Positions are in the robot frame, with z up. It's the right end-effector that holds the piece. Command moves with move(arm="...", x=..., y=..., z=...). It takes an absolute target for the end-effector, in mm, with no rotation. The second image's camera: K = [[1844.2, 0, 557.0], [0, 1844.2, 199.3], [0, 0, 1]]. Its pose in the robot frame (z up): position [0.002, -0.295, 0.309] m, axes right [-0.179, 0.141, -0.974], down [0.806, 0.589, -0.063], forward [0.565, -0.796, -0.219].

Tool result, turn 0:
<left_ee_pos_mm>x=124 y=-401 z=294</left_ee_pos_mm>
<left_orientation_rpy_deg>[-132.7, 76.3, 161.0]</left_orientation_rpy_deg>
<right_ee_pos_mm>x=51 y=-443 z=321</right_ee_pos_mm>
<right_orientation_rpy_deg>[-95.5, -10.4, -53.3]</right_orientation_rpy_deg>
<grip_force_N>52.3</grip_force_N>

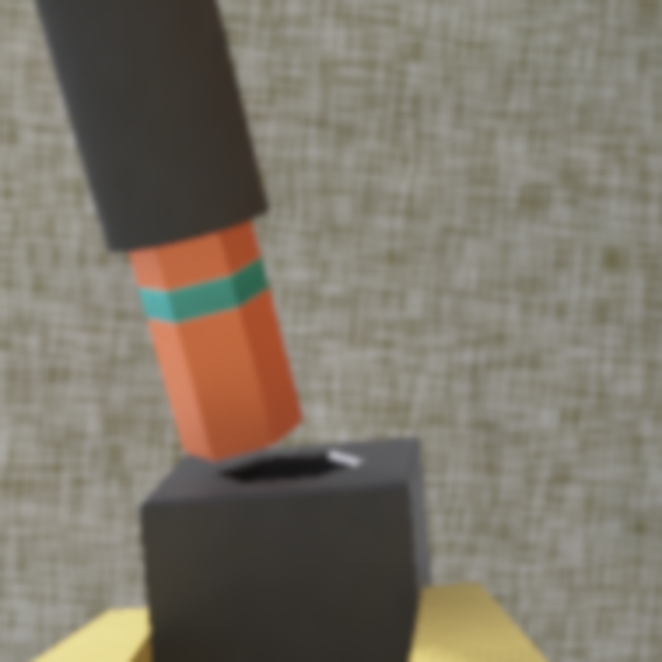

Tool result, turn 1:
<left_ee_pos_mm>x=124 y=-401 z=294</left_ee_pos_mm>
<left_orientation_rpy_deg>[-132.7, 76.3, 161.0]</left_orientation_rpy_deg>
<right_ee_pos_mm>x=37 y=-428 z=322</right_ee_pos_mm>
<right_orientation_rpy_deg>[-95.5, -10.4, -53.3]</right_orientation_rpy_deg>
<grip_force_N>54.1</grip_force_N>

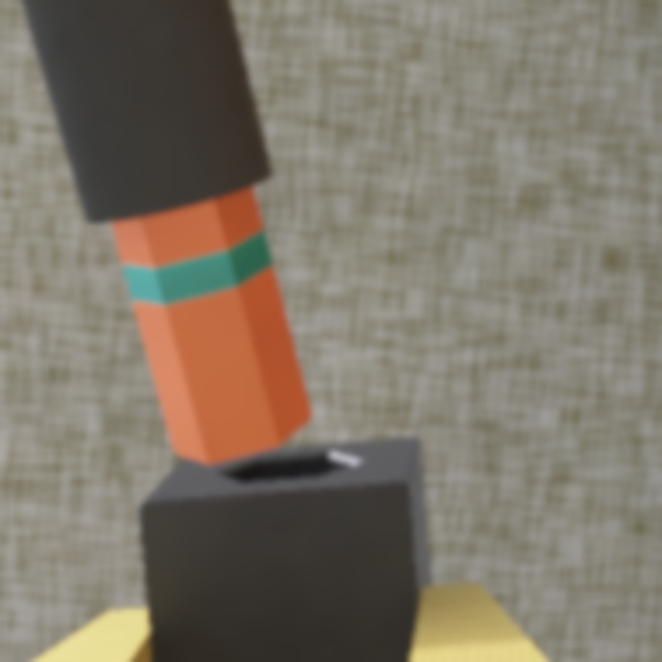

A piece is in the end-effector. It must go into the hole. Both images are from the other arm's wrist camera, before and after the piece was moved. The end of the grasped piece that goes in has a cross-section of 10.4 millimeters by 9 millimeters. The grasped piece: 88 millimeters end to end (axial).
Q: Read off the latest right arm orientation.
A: [-95.5, -10.4, -53.3]
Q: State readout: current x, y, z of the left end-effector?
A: x=124 y=-401 z=294
